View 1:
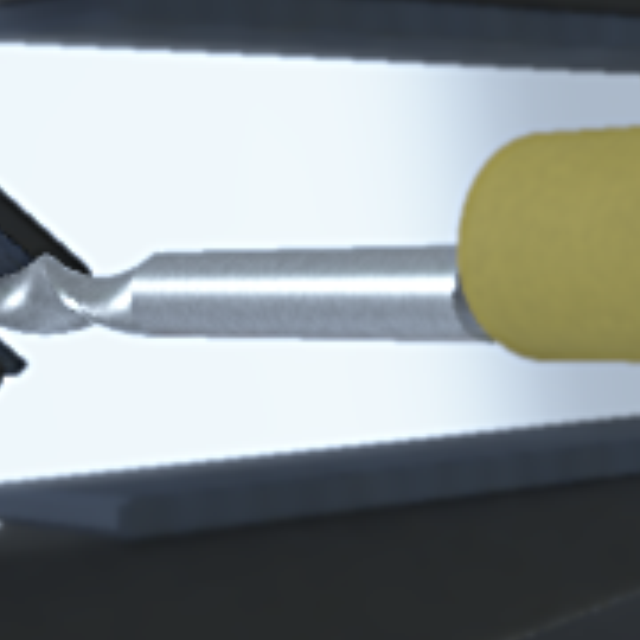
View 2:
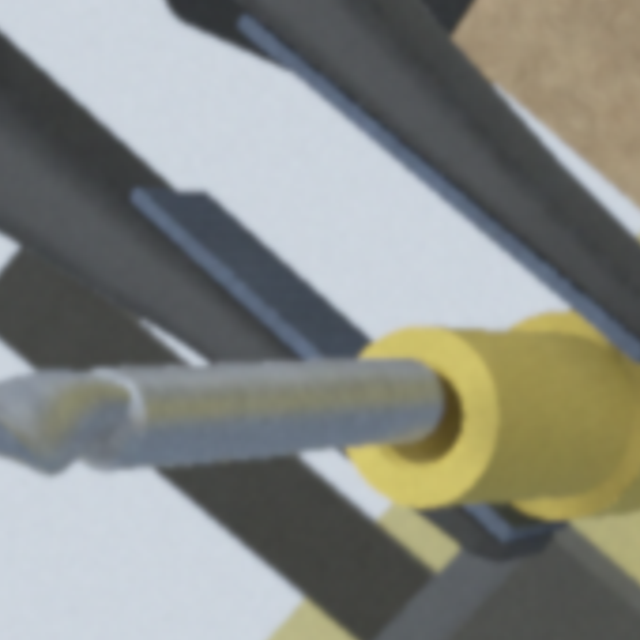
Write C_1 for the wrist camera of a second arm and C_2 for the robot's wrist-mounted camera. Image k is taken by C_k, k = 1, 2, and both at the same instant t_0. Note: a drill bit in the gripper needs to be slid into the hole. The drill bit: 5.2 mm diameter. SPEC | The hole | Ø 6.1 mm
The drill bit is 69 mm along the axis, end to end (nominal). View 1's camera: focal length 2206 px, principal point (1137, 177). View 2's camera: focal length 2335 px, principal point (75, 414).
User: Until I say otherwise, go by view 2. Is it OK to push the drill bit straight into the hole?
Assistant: Not yet. Tilt the drill bit's back end 2 degrees toward the top of the picture and 2 degrees away from the viewer, pivoting on its leading end. Shift the drill bit 1.0 mm toward the bottom of the picture and 2.4 mm away from the viewer. Then guide it straight in.
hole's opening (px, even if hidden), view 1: (549, 246)
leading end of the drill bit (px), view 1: (501, 293)
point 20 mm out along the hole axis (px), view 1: (295, 253)
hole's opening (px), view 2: (417, 416)
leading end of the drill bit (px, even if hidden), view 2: (408, 399)
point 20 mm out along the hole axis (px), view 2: (230, 418)
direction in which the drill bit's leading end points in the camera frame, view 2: [0.61, -0.04, 0.79]
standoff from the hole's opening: 4.9 mm
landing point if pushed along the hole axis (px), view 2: (450, 399)
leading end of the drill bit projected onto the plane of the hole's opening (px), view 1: (568, 292)

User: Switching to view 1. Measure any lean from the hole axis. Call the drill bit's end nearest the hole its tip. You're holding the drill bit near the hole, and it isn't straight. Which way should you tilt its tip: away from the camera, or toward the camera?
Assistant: away

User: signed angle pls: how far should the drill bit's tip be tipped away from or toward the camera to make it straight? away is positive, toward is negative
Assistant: +3°

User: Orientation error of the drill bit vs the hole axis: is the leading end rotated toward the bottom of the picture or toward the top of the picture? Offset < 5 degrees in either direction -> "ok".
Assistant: ok
